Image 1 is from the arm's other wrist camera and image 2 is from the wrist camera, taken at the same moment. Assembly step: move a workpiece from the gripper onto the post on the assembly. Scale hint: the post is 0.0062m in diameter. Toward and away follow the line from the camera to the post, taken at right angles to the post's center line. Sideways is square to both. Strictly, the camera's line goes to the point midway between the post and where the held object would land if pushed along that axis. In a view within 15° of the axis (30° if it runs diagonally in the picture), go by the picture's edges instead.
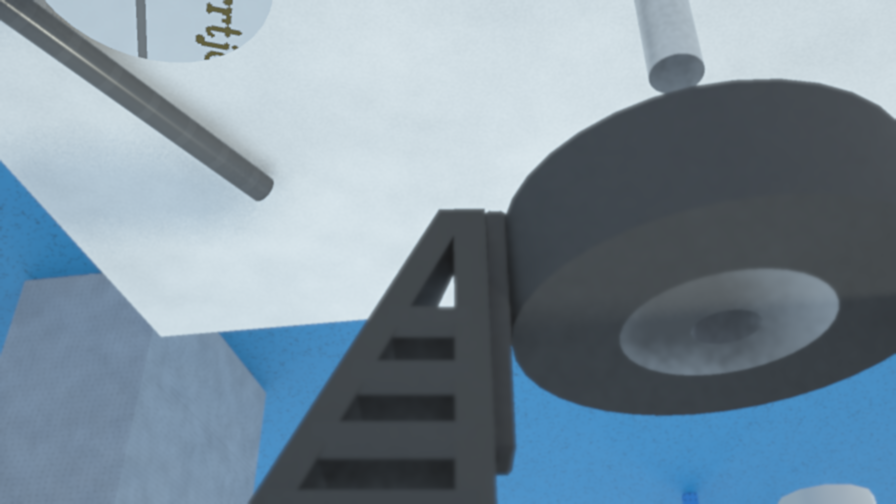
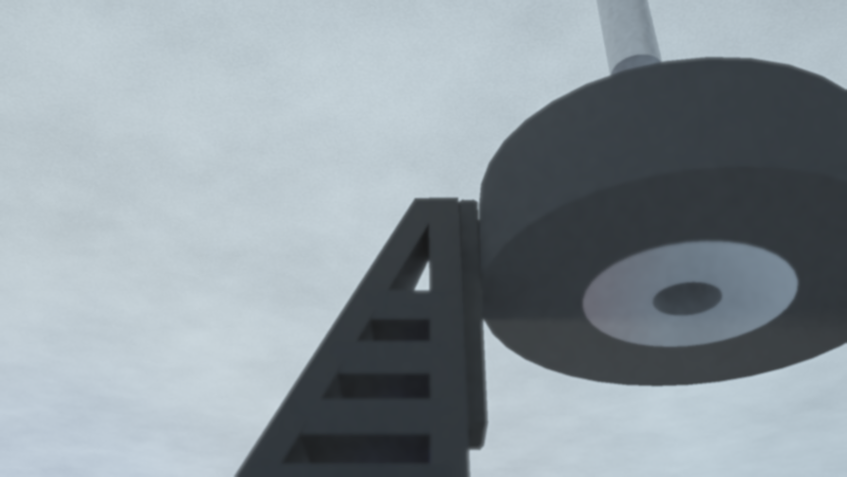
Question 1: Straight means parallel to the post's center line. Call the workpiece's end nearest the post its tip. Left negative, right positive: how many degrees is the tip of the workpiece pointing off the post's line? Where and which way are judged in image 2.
2.2°
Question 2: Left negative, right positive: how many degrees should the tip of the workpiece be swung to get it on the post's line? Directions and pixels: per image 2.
-2.2°
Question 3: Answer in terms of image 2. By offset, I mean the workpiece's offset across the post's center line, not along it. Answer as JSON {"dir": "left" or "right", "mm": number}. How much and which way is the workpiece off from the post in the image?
{"dir": "right", "mm": 0.8}
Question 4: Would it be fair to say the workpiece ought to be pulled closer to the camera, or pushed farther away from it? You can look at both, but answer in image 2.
pushed
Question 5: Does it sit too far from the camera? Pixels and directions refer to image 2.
No.
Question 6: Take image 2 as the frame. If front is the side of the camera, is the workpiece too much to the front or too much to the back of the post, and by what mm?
Too much to the front, 1.1 mm.
